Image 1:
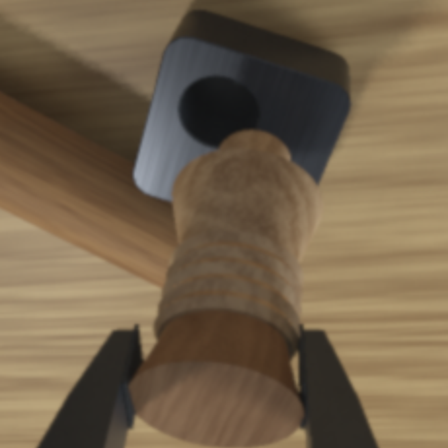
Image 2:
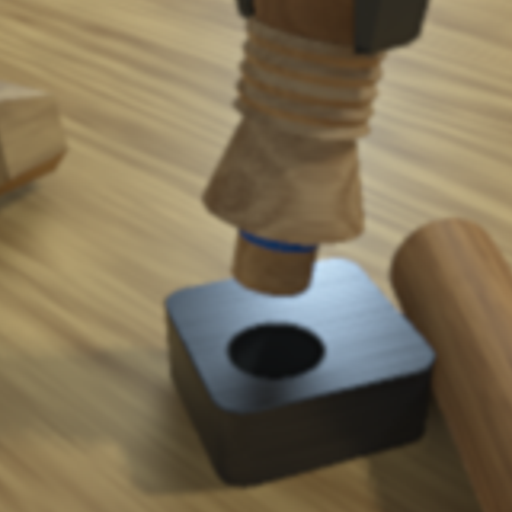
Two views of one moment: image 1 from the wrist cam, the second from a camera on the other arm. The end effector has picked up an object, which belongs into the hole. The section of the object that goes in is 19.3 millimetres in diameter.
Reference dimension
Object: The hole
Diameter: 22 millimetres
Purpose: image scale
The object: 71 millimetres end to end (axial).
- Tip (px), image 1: [254, 156]
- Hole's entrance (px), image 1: [219, 113]
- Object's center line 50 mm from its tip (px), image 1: [229, 314]
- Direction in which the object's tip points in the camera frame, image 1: [0.09, -0.68, 0.73]
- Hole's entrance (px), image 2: [276, 349]
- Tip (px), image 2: [270, 280]
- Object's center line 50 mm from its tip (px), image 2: [311, 68]
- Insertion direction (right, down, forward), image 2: [-0.02, 0.83, 0.56]
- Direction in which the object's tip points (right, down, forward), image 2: [-0.19, 0.88, 0.44]
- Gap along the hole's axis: 10.9 mm
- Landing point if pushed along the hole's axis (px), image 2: [271, 318]
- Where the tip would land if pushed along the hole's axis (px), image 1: [258, 136]
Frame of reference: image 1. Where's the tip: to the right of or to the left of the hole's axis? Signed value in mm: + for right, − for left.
12.2
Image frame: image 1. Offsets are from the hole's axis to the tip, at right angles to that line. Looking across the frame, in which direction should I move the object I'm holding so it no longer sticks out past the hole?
To the left.
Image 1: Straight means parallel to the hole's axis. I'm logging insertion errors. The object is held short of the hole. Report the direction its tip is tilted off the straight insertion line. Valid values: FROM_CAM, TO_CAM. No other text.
TO_CAM
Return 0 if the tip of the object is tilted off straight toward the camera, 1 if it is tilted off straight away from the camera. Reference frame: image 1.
0
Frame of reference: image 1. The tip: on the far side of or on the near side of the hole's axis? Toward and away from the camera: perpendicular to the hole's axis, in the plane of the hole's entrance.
Far side
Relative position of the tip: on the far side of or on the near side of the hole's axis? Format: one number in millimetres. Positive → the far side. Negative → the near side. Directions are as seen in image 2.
12.9
